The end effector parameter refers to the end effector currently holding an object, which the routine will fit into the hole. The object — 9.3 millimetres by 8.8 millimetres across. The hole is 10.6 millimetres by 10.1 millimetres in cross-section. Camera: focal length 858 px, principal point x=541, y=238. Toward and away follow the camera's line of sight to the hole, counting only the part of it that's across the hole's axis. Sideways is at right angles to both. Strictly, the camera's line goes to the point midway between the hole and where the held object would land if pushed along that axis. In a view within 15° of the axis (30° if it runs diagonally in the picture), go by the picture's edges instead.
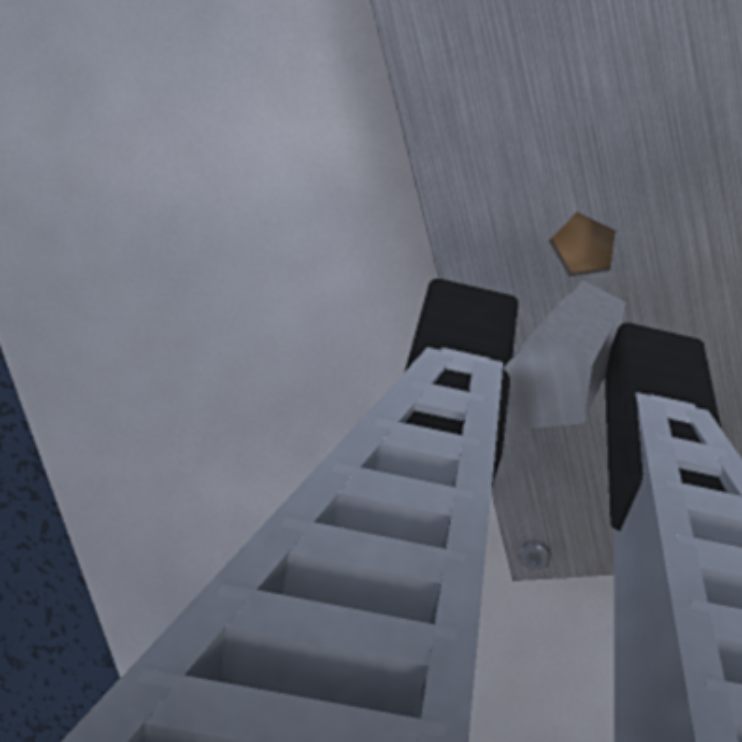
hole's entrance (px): x=584, y=246
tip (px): x=589, y=319
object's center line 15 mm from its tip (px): x=567, y=353
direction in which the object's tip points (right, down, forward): [0.21, -0.15, 0.97]
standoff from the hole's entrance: 28.0 mm
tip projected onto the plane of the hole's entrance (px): x=614, y=254
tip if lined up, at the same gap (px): x=551, y=308
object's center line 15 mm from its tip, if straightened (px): x=570, y=368
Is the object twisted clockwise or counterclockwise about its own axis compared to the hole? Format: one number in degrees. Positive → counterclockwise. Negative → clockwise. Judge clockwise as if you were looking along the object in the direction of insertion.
0
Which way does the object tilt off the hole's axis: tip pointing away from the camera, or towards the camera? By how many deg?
6 deg away
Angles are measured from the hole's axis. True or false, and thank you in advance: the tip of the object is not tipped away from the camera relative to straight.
False
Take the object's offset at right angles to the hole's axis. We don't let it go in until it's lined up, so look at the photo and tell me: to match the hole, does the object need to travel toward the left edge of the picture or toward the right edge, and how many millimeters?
Toward the left edge, 4.8 mm
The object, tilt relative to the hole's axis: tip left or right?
right
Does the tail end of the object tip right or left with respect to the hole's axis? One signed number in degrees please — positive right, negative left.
-4
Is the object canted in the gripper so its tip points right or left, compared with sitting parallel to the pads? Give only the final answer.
right
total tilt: 7 deg
